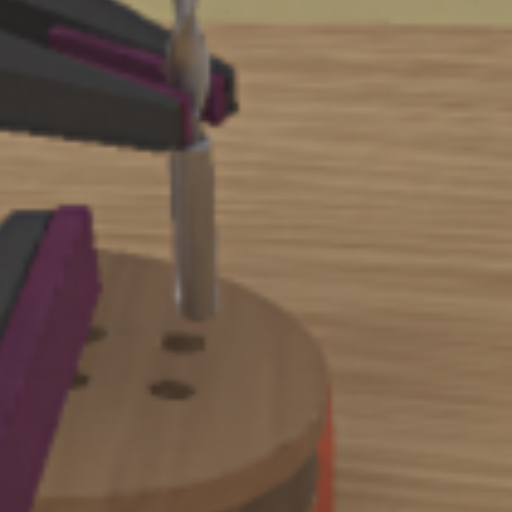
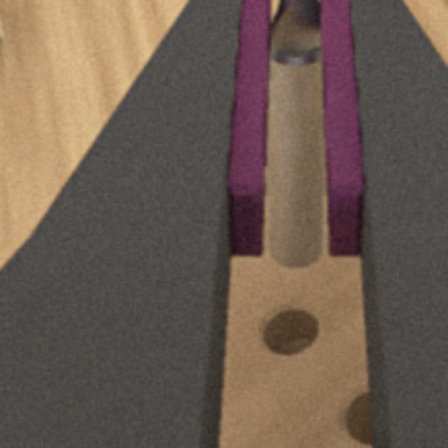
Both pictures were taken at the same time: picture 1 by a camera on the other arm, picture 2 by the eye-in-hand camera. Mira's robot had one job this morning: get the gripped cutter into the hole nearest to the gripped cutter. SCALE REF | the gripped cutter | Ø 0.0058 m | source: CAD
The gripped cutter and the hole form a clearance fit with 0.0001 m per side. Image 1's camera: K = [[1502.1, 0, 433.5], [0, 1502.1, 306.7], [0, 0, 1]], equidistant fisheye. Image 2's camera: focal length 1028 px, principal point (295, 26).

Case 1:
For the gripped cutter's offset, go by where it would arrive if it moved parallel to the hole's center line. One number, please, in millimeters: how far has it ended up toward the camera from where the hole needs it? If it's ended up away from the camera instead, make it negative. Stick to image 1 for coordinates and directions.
+4.2 mm
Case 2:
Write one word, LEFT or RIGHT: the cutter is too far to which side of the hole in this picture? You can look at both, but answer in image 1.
RIGHT
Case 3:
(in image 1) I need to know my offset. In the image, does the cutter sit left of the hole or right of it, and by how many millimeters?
Right of it, 2.1 mm
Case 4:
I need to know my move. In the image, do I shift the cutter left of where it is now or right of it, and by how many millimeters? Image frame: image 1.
Left of it, 2.1 mm
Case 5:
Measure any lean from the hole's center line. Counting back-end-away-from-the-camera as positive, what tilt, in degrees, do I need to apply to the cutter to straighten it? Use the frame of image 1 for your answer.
9.1 degrees
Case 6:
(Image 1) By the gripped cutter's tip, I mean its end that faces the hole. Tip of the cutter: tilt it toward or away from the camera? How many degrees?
Toward, 9.1°
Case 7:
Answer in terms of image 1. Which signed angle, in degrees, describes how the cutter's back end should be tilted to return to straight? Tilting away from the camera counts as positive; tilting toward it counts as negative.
+9.1°
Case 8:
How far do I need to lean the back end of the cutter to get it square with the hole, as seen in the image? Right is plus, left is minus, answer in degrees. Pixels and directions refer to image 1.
6.8°
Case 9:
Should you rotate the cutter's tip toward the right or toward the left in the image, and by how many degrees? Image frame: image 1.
Toward the left, 6.8°
